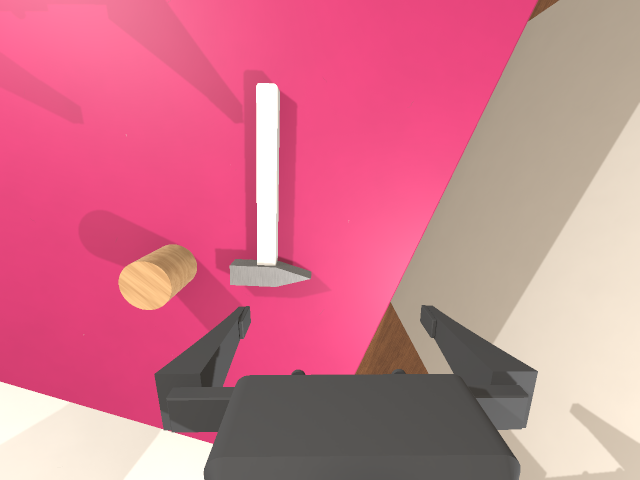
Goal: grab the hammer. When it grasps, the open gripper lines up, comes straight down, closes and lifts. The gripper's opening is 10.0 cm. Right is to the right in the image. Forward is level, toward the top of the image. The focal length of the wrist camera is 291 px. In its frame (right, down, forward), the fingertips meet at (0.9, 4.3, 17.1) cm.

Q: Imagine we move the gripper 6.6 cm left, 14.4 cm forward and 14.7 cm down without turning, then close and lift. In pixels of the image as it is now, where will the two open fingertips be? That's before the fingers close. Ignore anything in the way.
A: (206, 100) and (312, 100)

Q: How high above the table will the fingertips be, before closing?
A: 0.9 cm

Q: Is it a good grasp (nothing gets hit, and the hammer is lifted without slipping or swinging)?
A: No

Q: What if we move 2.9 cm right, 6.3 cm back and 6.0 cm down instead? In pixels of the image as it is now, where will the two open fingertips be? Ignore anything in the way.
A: (305, 346) and (423, 345)

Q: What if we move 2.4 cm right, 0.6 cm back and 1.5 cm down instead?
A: (293, 311) and (448, 310)
